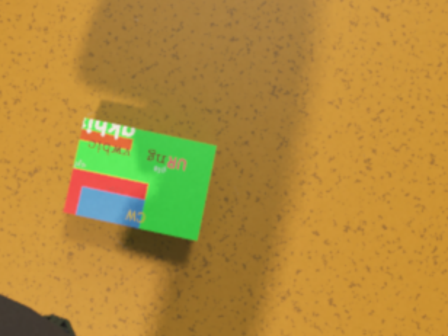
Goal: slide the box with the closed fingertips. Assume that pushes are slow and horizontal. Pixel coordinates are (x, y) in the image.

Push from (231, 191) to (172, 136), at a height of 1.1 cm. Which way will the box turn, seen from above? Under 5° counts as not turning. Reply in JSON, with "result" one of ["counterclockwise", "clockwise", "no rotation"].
{"result": "counterclockwise"}
